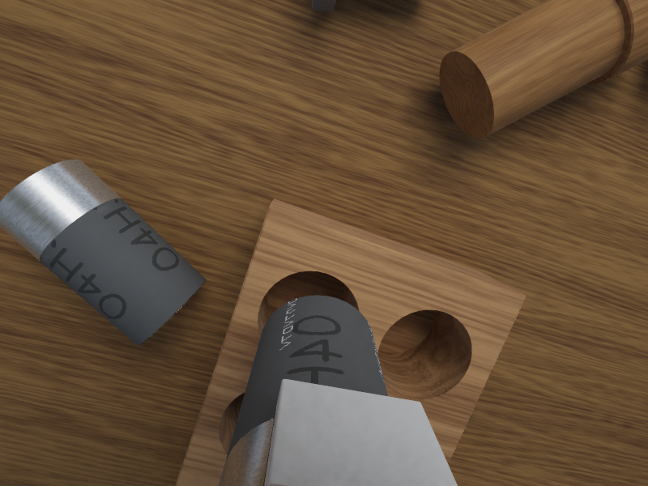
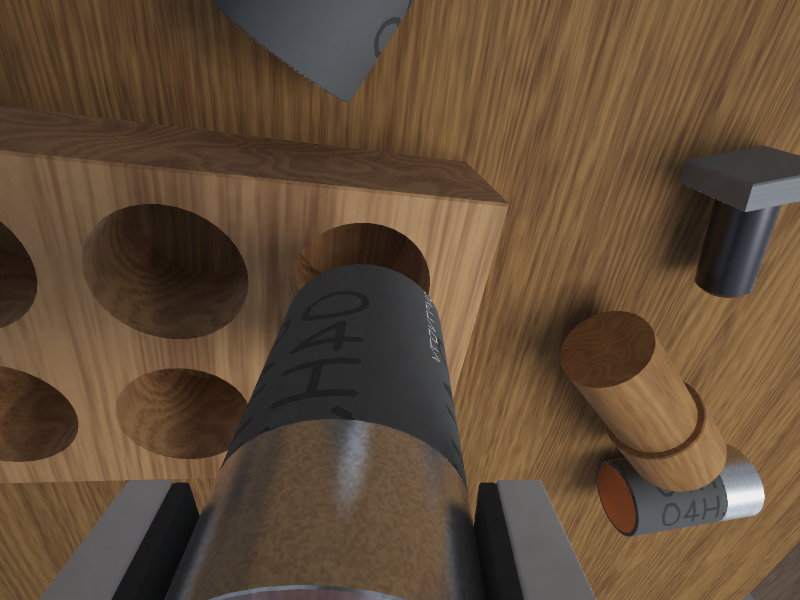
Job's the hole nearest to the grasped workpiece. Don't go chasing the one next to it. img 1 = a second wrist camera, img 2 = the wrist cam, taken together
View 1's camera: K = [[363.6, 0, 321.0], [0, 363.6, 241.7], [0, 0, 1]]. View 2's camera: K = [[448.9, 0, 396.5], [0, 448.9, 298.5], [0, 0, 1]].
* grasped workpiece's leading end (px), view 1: (317, 345)
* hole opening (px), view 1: (309, 320)
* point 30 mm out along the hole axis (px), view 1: (315, 367)
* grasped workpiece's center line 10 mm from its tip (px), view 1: (316, 368)
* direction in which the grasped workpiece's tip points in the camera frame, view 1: [0.00, -0.31, 0.95]
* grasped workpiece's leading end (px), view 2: (363, 334)
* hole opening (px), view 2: (361, 288)
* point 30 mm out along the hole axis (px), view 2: (373, 370)
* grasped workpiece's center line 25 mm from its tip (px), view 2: (353, 417)
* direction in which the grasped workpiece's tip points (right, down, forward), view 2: [0.00, -0.48, 0.88]
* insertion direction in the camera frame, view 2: [-0.14, -0.52, 0.84]
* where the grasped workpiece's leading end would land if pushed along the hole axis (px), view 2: (358, 295)
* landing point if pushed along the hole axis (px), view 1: (313, 323)

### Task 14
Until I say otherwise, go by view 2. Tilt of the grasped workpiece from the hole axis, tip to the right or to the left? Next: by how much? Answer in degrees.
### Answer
8° right

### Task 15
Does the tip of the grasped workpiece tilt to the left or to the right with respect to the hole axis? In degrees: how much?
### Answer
8° right

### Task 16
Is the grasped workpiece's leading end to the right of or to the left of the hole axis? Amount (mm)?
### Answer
1 mm left

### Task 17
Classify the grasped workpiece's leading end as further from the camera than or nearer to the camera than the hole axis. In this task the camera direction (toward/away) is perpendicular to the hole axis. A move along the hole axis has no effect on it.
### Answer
further

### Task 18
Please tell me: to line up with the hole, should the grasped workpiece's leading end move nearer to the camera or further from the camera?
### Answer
nearer

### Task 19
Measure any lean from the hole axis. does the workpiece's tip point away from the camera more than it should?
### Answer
yes

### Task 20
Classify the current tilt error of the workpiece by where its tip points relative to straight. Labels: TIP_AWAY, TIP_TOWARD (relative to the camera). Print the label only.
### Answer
TIP_AWAY

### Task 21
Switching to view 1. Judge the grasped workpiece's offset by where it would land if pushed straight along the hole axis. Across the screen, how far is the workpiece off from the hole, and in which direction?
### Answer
1 mm to the right

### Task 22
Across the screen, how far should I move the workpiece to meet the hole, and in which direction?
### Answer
1 mm to the left
